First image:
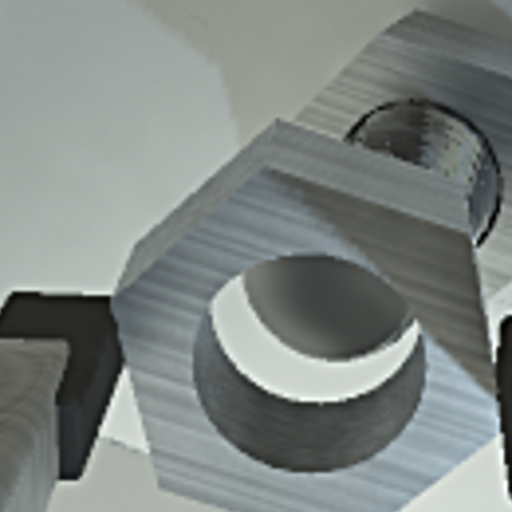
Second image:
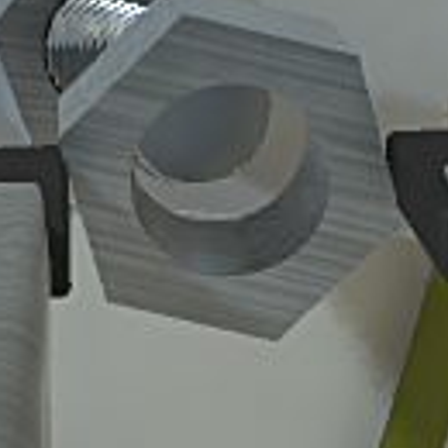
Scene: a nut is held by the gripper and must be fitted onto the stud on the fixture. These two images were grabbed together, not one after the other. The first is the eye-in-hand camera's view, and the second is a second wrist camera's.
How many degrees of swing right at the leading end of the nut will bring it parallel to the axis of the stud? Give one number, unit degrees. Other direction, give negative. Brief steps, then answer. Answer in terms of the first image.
Leading end at [316, 303]
10 mm back along its center line: [312, 339]
If it were straight, that would be at [284, 336]
The difference has a component of 26.6 px right
At about 10.36 px/mm, that's 26.6 / 10.36 = 2.6 mm
Its back end leans asin(2.6 / 10) = 15° that way, so its leading end points left
=> +15
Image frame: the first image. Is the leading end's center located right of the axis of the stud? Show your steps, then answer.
Leading end at [316, 303], stud at [327, 275]
Gap along the axis ≈ 9.3 mm
Pushed straight on, it lands at [343, 275]
Its miss has a component of 16.6 px right
Scale that way ≈ 9.44 px/mm
Offset = 16.6 / 9.44 = 1.8 mm
=> Yes
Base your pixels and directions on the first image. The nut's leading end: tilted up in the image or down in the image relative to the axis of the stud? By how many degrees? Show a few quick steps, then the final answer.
Leading end at [316, 303]
10 mm back along its center line: [312, 339]
If it were straight, that would be at [284, 336]
The difference has a component of 1.4 px down in the image
At about 10.24 px/mm, that's 1.4 / 10.24 = 0.1 mm
Its back end leans asin(0.1 / 10) = 1° that way, so its leading end points up in the image
=> 1° up
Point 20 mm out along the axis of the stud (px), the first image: [264, 337]
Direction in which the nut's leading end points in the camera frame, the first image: [0.06, -0.44, 0.90]
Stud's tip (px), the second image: [201, 110]
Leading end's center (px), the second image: [214, 134]
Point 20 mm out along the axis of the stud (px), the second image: [264, 157]
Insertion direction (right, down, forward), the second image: [-0.24, -0.17, 0.96]
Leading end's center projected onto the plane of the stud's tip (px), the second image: [187, 113]
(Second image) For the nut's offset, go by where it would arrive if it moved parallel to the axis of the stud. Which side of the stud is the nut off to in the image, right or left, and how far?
Left, 1.7 mm
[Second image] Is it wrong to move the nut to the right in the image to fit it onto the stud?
No
